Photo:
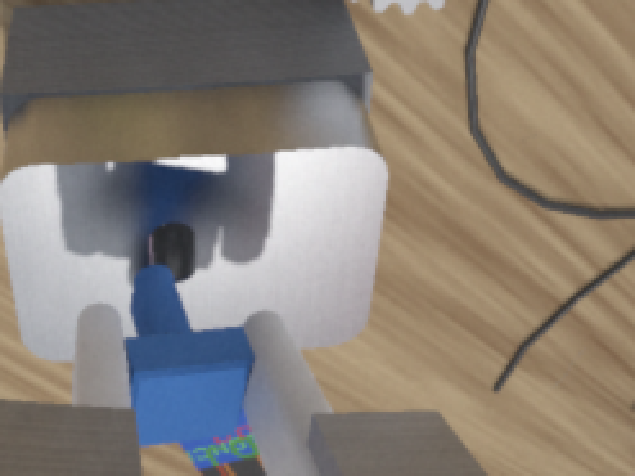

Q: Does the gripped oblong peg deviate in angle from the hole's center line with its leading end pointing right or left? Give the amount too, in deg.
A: Left, 11.6°
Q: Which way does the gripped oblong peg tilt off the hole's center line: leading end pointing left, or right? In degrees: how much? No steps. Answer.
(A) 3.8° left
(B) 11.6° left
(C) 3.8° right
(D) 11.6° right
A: B
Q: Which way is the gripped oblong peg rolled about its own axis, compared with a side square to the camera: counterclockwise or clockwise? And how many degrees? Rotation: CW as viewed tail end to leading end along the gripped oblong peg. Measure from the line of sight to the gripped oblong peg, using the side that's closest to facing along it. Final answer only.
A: Clockwise, 18.7°
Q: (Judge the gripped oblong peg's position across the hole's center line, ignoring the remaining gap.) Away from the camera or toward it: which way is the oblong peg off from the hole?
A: away
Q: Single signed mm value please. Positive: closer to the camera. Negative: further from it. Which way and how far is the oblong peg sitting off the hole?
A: -5.5
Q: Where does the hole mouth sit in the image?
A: (173, 254)
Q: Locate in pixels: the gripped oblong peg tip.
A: (149, 290)
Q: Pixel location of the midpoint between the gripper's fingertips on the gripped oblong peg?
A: (178, 348)
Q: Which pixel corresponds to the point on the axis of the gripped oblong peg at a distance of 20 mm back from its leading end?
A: (173, 364)
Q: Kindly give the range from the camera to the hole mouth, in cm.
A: 19.9 cm
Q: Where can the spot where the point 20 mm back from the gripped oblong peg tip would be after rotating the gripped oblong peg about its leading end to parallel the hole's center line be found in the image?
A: (151, 367)
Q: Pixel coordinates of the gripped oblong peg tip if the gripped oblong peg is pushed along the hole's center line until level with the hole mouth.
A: (149, 274)
